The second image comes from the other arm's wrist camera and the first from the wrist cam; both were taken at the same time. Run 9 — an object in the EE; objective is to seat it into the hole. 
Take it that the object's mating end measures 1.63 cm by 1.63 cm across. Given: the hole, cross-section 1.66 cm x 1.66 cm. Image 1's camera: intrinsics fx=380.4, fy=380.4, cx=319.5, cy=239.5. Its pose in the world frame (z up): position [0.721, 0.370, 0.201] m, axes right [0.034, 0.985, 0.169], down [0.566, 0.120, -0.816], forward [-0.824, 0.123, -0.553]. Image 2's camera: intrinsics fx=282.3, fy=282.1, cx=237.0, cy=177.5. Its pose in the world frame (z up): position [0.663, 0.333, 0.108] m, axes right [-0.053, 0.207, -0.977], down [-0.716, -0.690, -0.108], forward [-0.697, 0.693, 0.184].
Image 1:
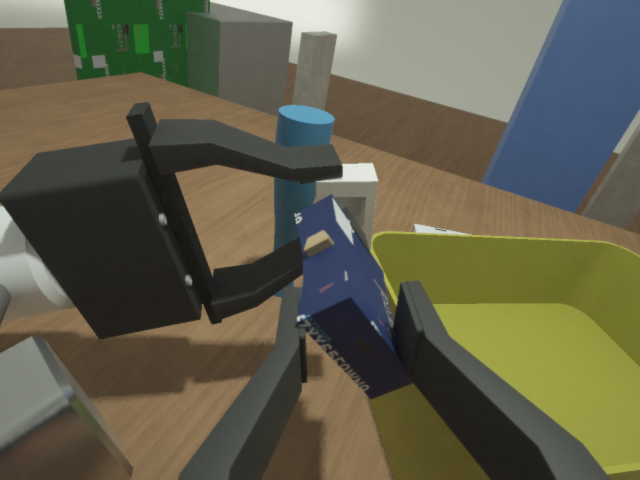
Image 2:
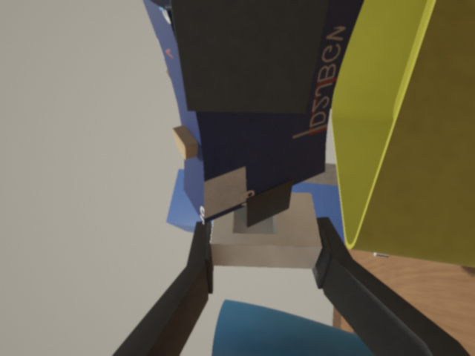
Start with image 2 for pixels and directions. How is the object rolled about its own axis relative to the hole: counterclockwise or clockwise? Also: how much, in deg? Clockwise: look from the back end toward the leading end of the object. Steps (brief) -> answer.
Across its leading end, its midline runs from (235, 211) to (274, 195)
Matched to the hole, that would run from (233, 203) to (278, 203)
So it's rolled about 31° counterclockwise
Final answer: Counterclockwise, 31°
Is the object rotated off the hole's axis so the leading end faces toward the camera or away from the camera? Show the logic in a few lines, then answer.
Leading end at (255, 203)
30 mm back along its center line: (257, 129)
If it were straight, that would be at (260, 132)
The difference has a component of 2.4 px away from the camera
At about 2.15 px/mm, that's 2.4 / 2.15 = 1.1 mm
Its back end leans asin(1.1 / 30) = 2° that way, so its leading end points toward the camera
Final answer: Toward
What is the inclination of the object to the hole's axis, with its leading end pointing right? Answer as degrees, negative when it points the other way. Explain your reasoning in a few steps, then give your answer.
Leading end at (255, 203)
30 mm back along its center line: (257, 129)
If it were straight, that would be at (260, 132)
The difference has a component of 3.4 px left
At about 3.67 px/mm, that's 3.4 / 3.67 = 0.9 mm
Its back end leans asin(0.9 / 30) = 2° that way, so its leading end points right
Final answer: +2
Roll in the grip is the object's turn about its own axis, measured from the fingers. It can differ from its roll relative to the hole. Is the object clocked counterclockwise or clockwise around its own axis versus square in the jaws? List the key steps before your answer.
Across its leading end, its midline runs from (235, 211) to (274, 195)
Square in the fingers, that would run from (233, 203) to (278, 203)
So it's rolled about 31° counterclockwise
Final answer: Counterclockwise
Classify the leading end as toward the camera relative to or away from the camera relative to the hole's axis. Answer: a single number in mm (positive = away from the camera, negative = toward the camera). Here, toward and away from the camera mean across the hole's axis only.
-3.9
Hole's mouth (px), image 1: (345, 213)
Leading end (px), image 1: (338, 229)
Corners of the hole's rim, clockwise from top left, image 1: (327, 197), (366, 196), (363, 228), (326, 229)
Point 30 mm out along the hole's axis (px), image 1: (352, 257)
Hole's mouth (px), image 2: (254, 215)
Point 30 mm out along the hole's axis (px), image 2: (258, 156)
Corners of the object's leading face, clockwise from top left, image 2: (225, 197), (262, 182), (287, 209), (247, 228)
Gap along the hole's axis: 12.0 mm
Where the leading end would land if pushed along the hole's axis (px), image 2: (254, 223)
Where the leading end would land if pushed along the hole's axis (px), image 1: (337, 213)
